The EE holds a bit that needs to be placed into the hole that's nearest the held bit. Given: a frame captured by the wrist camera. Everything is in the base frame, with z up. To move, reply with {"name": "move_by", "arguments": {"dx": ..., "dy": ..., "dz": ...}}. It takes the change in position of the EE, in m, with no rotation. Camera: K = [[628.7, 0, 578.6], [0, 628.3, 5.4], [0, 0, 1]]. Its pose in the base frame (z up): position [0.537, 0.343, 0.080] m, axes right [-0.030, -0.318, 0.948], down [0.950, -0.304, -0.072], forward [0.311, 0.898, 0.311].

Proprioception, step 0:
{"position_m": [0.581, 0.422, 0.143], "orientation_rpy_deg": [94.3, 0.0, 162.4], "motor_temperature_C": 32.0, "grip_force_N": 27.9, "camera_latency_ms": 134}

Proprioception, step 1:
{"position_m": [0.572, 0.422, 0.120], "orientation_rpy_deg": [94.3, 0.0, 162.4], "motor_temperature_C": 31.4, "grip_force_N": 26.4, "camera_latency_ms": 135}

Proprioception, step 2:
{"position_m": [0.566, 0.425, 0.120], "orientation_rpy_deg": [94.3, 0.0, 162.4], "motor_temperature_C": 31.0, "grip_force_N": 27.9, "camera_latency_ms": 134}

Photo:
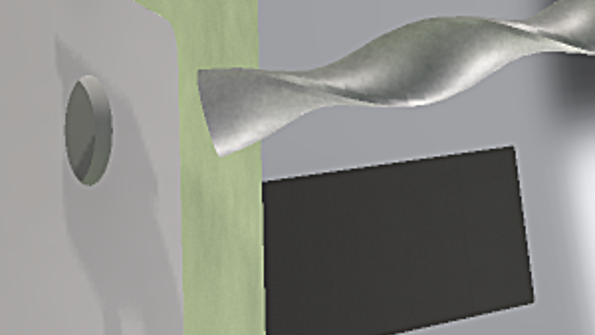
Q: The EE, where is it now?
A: [0.566, 0.425, 0.120]
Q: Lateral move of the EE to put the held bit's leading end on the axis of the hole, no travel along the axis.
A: {"name": "move_by", "arguments": {"dx": 0.000, "dy": 0.000, "dz": 0.000}}
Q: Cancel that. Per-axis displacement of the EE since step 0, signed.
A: [-0.015, 0.003, -0.023]
